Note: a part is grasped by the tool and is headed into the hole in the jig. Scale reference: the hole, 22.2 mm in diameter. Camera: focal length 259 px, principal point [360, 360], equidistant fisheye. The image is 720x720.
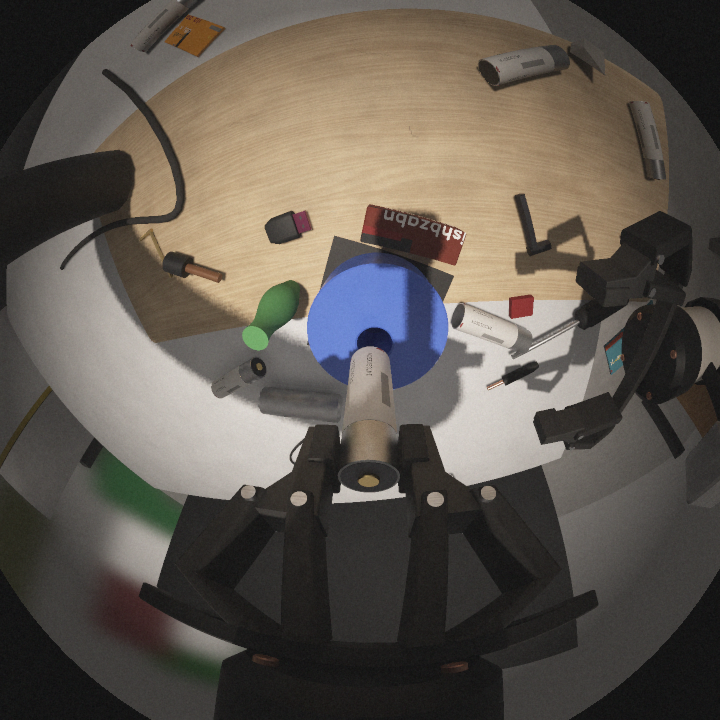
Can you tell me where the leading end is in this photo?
[370, 363]
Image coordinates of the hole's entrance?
[374, 344]
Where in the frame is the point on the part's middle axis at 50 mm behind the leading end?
[369, 434]
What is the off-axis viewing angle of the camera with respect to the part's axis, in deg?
33°
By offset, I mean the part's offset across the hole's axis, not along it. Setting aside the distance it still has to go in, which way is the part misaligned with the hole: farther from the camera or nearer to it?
Nearer
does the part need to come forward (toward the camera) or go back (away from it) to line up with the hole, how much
back, 2.0 mm
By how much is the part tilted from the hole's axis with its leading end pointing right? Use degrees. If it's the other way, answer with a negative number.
0
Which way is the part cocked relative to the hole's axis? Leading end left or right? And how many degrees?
0°
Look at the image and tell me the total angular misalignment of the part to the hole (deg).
0°
